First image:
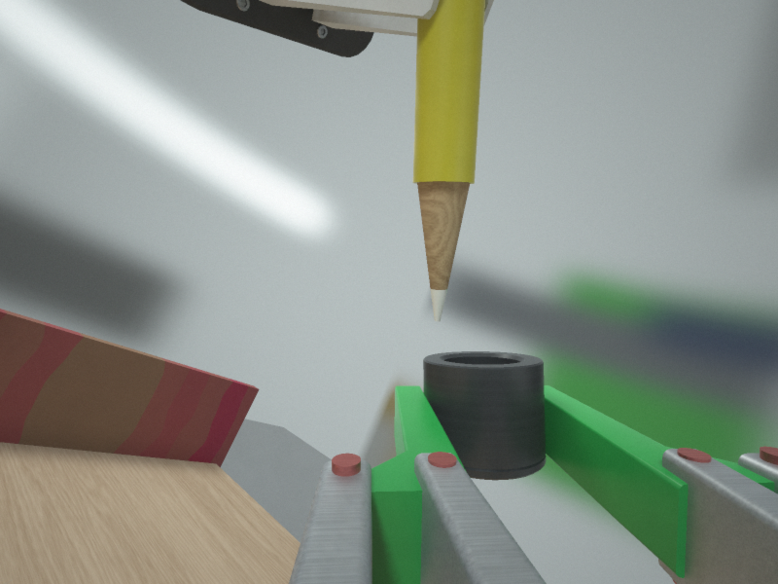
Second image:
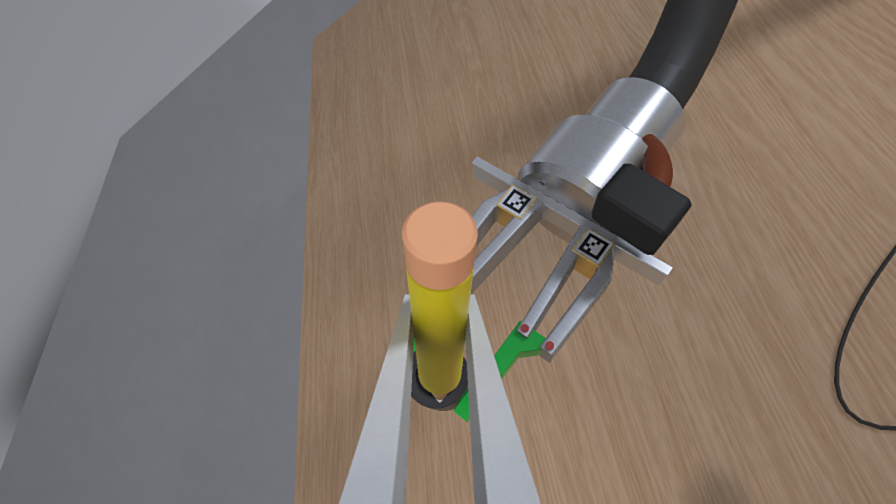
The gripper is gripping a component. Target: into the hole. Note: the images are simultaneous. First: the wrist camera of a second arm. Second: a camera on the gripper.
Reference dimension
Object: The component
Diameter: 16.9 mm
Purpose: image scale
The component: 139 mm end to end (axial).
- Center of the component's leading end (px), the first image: (437, 320)
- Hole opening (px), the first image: (481, 358)
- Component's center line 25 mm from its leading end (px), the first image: (441, 236)
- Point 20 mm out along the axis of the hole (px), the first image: (479, 286)
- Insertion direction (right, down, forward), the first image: [0.01, 1.00, -0.03]
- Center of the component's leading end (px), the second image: (439, 400)
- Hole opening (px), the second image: (436, 374)
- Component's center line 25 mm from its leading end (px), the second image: (439, 384)
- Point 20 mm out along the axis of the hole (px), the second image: (429, 369)
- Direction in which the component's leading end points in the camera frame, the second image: [0.00, 0.53, 0.85]
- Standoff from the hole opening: 10.2 mm
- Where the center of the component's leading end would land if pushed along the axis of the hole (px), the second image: (442, 401)
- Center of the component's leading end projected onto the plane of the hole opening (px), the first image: (438, 355)
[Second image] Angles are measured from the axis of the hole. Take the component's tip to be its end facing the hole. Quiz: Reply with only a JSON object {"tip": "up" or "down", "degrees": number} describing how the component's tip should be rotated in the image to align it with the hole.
{"tip": "up", "degrees": 11}
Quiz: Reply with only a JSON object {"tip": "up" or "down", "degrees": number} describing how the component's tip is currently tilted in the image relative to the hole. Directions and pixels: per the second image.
{"tip": "down", "degrees": 11}
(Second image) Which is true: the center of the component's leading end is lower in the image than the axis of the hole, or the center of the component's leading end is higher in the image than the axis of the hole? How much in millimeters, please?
13.0 mm lower
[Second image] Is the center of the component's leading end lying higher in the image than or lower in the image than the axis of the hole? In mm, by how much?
13.0 mm lower
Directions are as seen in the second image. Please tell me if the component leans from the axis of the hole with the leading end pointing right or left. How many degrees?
8° left
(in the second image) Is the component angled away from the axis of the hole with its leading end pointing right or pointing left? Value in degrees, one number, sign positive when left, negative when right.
8
